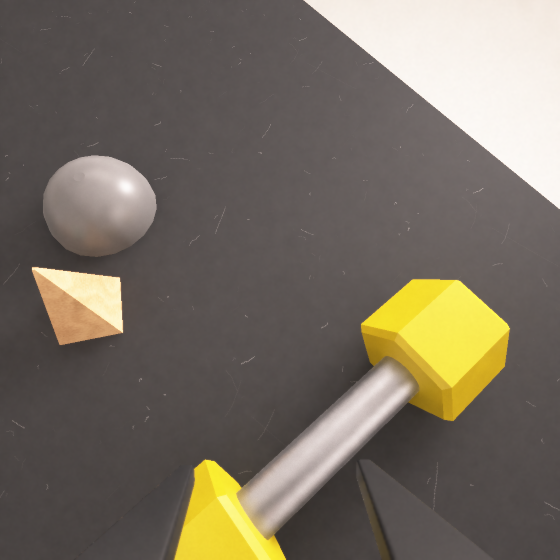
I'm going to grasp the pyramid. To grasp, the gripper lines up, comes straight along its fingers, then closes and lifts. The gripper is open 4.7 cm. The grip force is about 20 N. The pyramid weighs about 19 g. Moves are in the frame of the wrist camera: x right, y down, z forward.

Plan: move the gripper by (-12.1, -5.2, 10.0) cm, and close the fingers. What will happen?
It's held firmly, and lifts cleanly.

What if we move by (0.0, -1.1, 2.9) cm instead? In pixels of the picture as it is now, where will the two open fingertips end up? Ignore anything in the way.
(212, 402) and (340, 399)

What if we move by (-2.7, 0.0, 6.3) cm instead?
(165, 402) and (268, 399)

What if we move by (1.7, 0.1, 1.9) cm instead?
(256, 448) and (393, 444)

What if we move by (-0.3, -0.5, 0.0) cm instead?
(185, 457) and (347, 452)

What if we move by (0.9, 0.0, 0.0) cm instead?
(224, 473) and (386, 468)
